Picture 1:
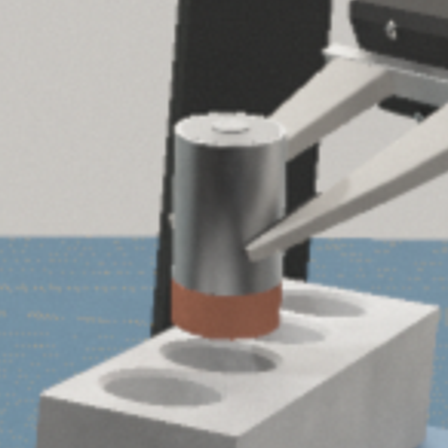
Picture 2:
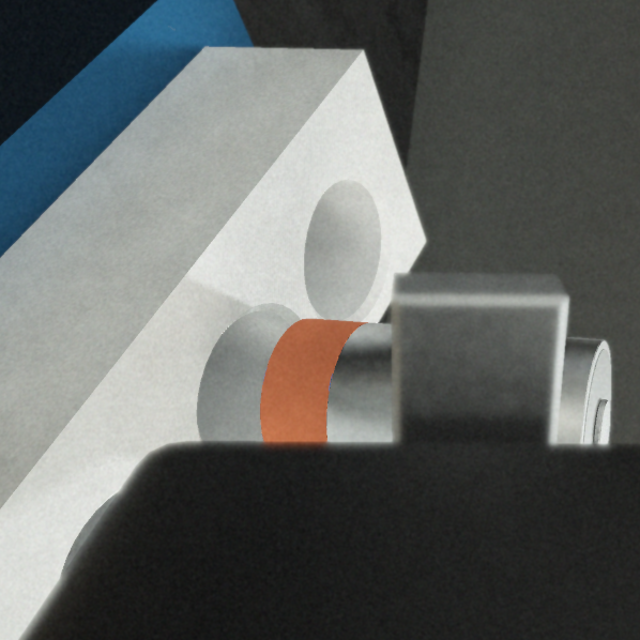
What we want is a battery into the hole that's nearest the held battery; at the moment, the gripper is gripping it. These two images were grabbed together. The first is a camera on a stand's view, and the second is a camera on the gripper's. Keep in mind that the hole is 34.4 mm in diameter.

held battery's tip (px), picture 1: (226, 320)
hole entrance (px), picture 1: (221, 355)
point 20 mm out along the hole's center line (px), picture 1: (226, 291)
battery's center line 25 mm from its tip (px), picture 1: (228, 243)
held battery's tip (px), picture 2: (303, 397)
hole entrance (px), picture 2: (260, 391)
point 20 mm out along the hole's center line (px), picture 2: (338, 411)
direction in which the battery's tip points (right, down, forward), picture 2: [-0.93, -0.08, 0.35]
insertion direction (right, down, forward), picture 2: [-0.88, -0.19, 0.43]
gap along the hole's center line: 11.2 mm
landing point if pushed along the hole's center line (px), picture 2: (260, 386)
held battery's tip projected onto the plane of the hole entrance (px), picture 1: (223, 356)
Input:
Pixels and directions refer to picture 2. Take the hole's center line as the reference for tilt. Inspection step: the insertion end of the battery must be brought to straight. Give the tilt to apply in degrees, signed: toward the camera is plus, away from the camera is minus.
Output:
-4°
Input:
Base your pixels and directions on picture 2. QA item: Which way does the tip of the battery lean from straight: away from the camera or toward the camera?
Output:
The tip leans 4° toward the camera.
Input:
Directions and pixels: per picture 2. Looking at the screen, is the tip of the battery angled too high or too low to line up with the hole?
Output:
Too low
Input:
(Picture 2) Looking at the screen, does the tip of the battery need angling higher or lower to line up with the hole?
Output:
Higher
